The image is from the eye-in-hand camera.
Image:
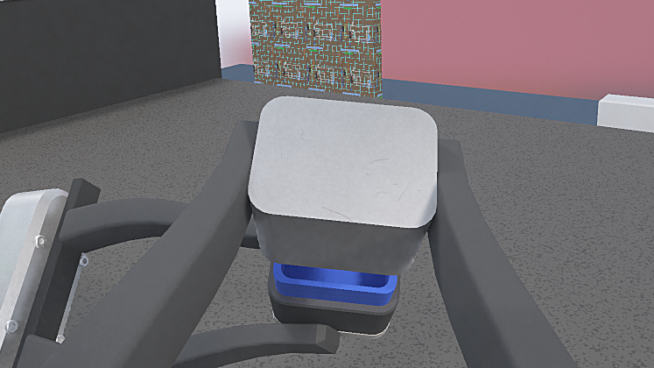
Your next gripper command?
It's lined up and straight, so push it straight on.
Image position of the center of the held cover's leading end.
(339, 216)
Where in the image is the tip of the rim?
(337, 246)
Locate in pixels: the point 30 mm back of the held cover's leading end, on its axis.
(344, 162)
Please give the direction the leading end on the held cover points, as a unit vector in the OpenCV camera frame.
[0.00, 0.50, 0.86]
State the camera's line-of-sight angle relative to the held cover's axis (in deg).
21.5 degrees
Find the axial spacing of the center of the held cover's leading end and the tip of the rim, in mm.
21.7 mm
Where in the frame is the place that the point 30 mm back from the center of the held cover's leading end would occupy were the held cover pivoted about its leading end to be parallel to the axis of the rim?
(344, 161)
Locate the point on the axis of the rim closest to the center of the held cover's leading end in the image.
(340, 217)
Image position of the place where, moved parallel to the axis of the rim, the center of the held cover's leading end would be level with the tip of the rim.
(336, 245)
